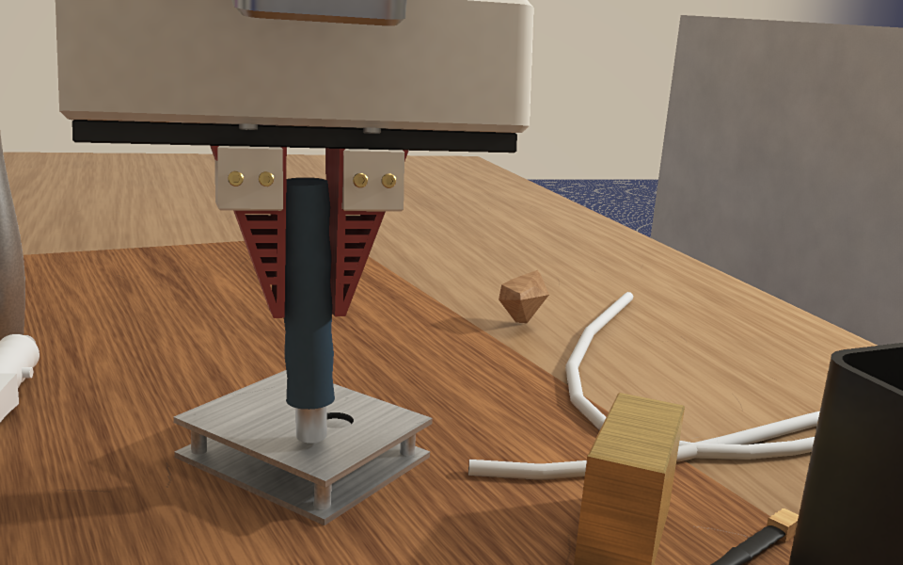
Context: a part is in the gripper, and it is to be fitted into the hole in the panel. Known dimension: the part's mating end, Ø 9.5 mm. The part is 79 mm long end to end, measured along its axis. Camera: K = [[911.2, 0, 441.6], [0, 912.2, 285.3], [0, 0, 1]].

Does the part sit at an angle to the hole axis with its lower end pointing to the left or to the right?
Right
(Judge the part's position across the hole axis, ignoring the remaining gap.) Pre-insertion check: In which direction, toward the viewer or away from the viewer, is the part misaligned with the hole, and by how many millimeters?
Toward the viewer, 15.7 mm
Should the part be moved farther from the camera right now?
Yes
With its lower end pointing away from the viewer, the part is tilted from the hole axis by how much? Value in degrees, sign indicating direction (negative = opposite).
-1
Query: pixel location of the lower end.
(311, 436)
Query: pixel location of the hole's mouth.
(335, 420)
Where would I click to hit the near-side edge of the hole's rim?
(335, 427)
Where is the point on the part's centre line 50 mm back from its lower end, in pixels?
(306, 279)
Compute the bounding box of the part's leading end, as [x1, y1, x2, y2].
[296, 429, 326, 443]
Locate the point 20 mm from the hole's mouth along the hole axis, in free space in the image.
(337, 362)
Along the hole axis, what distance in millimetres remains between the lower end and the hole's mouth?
2.0 mm
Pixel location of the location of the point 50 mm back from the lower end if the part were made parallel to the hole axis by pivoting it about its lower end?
(315, 280)
